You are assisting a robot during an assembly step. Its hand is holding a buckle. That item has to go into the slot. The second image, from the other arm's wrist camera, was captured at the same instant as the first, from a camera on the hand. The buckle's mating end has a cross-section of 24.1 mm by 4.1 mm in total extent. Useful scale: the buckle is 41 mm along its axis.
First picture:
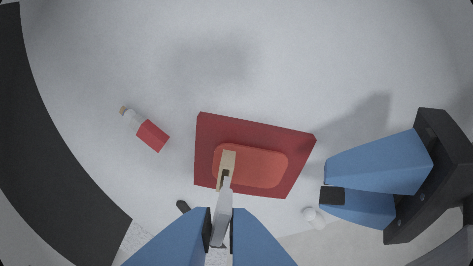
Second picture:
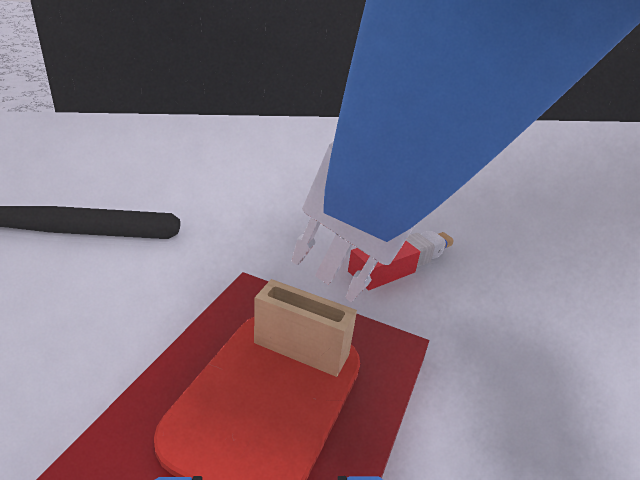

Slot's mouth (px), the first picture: (224, 180)
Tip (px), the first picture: (223, 189)
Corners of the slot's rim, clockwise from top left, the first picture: (222, 168), (230, 170), (225, 191), (218, 190)
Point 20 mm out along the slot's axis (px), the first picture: (220, 200)
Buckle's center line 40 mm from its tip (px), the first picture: (219, 230)
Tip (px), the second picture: (324, 277)
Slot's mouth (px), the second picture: (305, 303)
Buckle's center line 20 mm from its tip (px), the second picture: (349, 230)
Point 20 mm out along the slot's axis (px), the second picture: (310, 252)
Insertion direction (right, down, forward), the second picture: [-0.09, 0.82, 0.56]
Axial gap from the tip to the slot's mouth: 13.2 mm
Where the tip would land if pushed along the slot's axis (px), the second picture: (320, 310)
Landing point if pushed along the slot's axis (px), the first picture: (226, 176)
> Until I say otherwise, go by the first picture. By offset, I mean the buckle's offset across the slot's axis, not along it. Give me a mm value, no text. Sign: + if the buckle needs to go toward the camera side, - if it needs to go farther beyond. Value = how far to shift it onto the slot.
-5.3
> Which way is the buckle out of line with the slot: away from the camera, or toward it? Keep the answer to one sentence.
It is out of line toward the camera.
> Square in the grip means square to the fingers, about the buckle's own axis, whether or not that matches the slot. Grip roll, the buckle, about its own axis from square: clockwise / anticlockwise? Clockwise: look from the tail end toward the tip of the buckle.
Clockwise
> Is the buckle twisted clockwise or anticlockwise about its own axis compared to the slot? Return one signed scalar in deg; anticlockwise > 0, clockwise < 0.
-3
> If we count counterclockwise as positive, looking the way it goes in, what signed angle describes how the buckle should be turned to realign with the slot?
3°
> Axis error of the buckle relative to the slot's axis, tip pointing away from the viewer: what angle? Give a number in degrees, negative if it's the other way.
17
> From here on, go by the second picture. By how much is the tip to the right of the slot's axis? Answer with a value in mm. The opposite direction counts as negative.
4.7
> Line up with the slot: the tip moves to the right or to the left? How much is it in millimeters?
Left, 4.7 mm
